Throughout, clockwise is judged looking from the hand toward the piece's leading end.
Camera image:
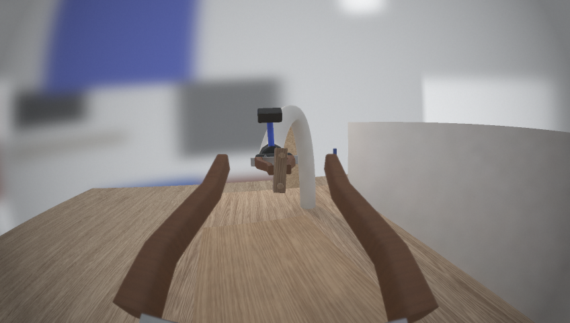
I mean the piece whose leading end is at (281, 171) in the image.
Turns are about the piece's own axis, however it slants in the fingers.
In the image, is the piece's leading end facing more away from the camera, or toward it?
toward
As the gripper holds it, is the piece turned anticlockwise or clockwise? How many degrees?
anticlockwise, 6°
